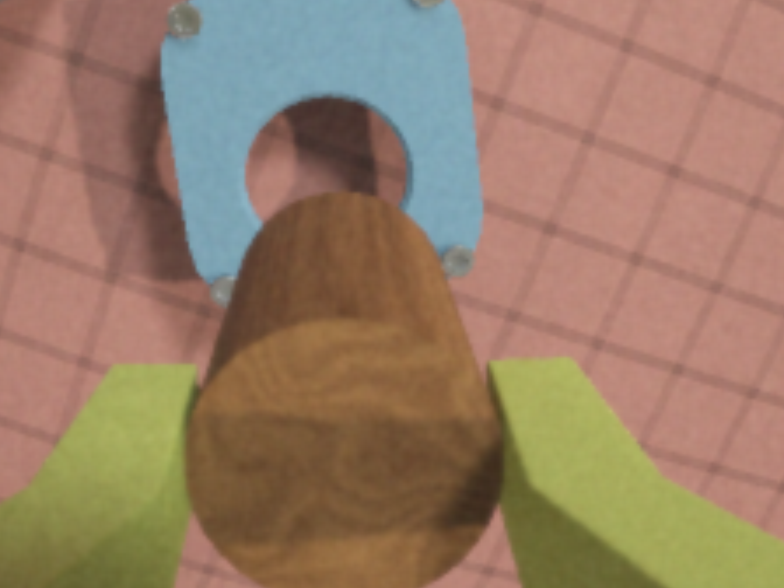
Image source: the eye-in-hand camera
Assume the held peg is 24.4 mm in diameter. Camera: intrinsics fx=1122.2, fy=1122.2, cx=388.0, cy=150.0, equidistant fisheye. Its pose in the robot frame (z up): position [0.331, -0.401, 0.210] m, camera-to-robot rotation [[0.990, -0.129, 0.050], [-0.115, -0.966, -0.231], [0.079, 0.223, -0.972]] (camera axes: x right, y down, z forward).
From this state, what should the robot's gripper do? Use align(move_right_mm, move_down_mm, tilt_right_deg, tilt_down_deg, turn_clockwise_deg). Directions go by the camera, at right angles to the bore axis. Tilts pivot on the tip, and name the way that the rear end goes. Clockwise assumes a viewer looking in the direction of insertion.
align(-0.1, 3.3, 2, 4, 0)
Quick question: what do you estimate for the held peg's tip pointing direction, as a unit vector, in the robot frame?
[0.02, -0.07, -1.00]
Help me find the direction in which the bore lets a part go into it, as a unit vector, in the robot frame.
[0.00, 0.00, -1.00]
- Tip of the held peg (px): (341, 293)
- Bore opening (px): (326, 178)
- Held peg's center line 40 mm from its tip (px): (343, 428)
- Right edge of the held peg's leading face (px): (445, 292)
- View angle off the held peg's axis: 16°
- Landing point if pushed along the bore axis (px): (326, 160)
